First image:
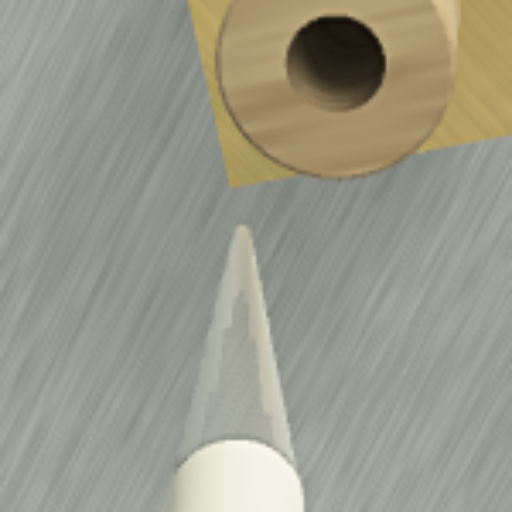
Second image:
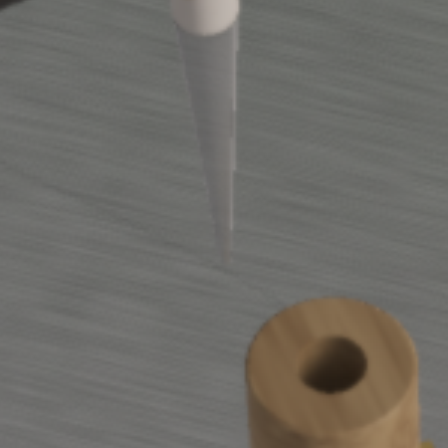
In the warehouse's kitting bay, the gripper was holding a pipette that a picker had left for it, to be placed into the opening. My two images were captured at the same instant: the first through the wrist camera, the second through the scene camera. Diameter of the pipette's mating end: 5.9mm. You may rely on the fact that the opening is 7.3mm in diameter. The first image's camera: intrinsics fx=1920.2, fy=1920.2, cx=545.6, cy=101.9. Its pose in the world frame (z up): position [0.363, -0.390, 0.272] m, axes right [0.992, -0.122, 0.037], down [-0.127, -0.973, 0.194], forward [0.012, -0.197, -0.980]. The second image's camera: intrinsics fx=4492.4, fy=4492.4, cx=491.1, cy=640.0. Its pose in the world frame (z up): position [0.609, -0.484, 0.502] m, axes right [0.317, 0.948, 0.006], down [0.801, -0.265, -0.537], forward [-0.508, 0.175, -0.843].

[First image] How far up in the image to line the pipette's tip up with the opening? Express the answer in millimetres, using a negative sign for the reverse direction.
9.3

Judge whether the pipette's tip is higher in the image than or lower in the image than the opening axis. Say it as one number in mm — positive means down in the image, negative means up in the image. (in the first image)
9.3

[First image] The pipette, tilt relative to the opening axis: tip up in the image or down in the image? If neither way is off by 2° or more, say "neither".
neither

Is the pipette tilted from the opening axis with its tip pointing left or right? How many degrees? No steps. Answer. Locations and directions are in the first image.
left, 6°
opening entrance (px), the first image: (335, 64)
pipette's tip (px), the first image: (241, 233)
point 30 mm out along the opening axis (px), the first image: (299, 154)
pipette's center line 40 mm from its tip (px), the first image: (235, 466)
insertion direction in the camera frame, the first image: [-0.04, -0.19, 0.98]
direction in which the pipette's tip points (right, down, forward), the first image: [-0.15, -0.21, 0.97]
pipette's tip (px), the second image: (225, 259)
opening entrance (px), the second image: (331, 364)
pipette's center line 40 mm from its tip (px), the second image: (206, 33)
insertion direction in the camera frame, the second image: [-0.01, 0.54, 0.84]
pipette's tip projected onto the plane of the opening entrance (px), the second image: (231, 335)
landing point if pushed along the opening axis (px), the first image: (262, 189)

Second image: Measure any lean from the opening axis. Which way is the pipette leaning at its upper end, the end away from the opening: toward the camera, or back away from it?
Toward the camera

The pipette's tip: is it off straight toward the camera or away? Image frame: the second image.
Away, by 6°.
